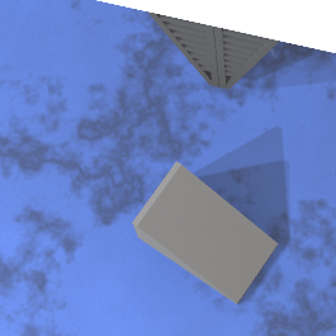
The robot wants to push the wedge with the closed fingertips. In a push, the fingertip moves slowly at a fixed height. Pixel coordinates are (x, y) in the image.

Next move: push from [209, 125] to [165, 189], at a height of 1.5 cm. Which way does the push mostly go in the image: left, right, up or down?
down

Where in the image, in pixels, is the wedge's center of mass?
[194, 227]

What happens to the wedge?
It slides, and turns counterclockwise by about 25° (seen from above).
